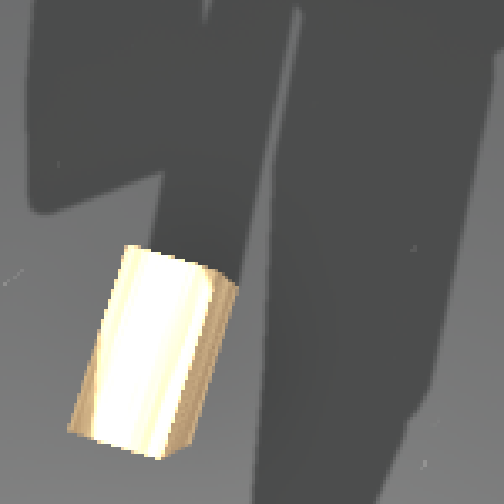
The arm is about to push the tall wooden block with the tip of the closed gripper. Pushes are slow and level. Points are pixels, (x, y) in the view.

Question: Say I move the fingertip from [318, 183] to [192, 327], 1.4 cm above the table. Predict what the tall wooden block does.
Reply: It slides along with almost no turn.
